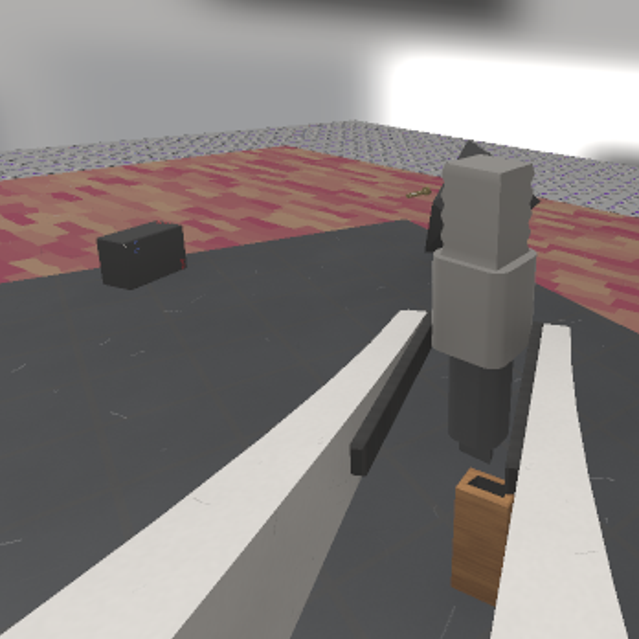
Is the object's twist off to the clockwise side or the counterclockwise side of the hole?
clockwise
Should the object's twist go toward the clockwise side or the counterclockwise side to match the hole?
counterclockwise
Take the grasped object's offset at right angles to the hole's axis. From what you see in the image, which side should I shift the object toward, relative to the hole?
The right
